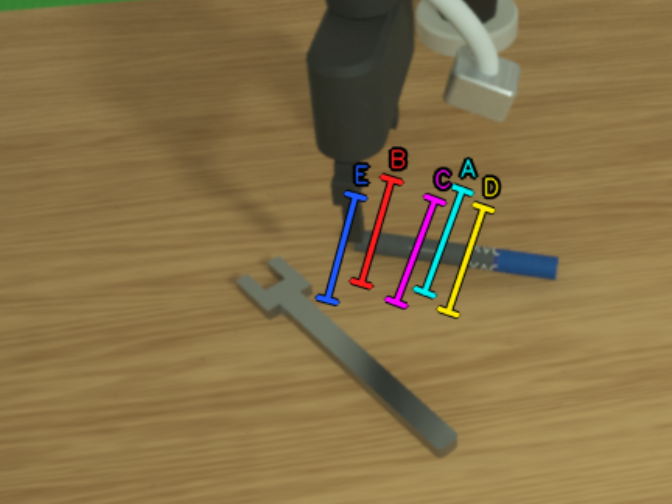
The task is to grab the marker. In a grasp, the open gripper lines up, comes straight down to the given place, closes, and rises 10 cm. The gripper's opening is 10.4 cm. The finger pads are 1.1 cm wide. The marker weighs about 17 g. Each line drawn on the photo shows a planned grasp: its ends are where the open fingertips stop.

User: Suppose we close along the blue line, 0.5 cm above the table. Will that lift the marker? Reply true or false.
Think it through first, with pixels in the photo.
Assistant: Open fingertips: [327, 299] and [355, 195]
Way in: clear.
Between the pads: nothing. They close 0.4 cm to the side of it.
Answer: false
